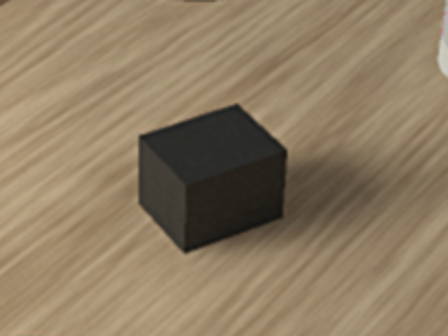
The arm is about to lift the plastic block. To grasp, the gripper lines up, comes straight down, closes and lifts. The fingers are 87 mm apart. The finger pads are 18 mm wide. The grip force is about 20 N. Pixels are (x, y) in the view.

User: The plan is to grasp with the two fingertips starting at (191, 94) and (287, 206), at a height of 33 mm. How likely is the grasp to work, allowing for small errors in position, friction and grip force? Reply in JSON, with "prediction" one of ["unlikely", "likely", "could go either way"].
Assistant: {"prediction": "likely"}
